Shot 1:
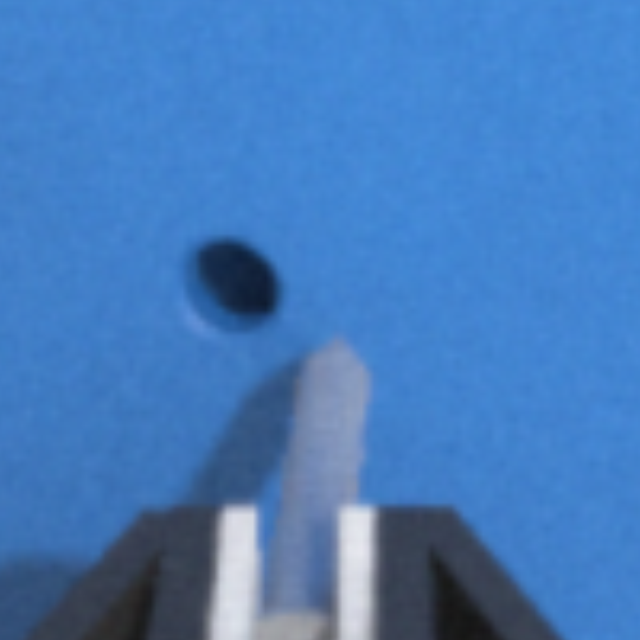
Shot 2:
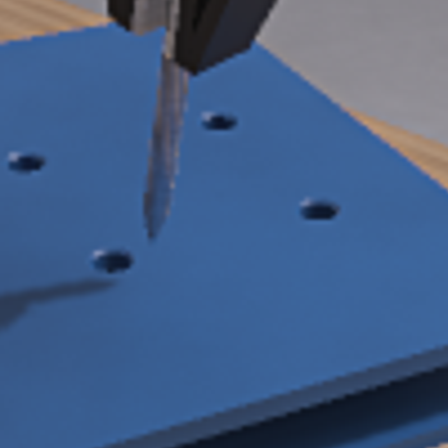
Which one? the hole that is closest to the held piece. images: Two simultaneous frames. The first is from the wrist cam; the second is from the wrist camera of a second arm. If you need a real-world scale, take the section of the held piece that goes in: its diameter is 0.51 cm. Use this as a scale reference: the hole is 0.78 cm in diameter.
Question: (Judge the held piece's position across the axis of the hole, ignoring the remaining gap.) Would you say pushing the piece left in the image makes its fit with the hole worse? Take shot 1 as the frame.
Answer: No
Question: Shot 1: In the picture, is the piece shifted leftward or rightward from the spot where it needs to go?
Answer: It's shifted rightward.
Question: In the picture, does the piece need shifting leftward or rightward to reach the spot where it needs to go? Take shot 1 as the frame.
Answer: It needs shifting leftward.
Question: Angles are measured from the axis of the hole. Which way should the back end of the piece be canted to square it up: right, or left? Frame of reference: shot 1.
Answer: It should be canted left.
